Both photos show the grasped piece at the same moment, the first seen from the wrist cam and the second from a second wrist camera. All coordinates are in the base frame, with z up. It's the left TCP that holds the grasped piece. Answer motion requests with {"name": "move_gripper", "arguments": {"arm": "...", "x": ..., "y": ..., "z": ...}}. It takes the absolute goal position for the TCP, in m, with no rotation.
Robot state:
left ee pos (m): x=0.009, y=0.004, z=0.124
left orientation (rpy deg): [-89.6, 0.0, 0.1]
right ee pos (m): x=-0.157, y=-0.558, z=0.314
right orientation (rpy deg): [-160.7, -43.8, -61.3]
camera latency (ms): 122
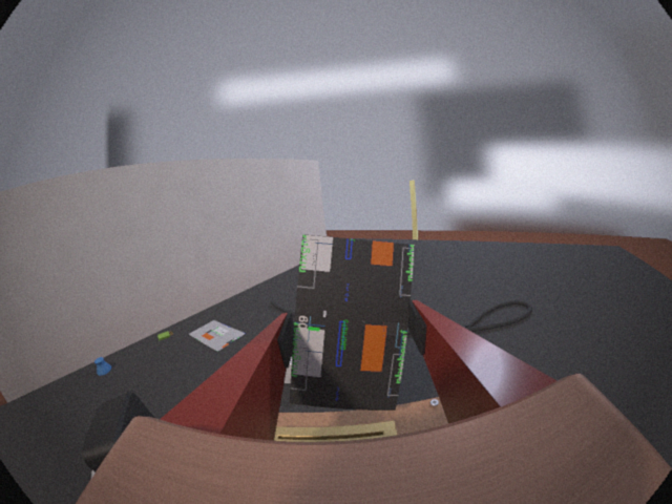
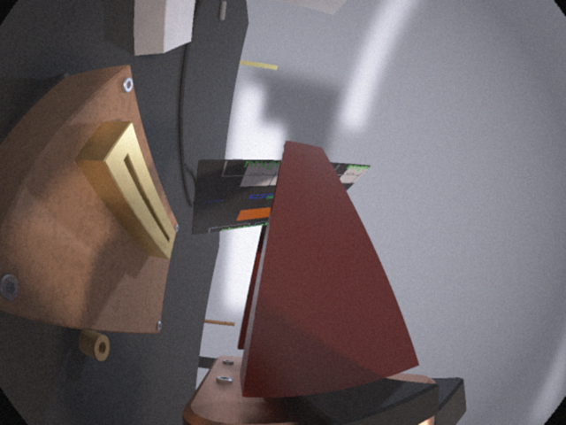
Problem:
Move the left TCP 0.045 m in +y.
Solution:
{"name": "move_gripper", "arguments": {"arm": "left", "x": 0.009, "y": 0.049, "z": 0.124}}

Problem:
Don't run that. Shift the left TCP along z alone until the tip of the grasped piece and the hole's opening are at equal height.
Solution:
{"name": "move_gripper", "arguments": {"arm": "left", "x": 0.009, "y": 0.004, "z": 0.110}}
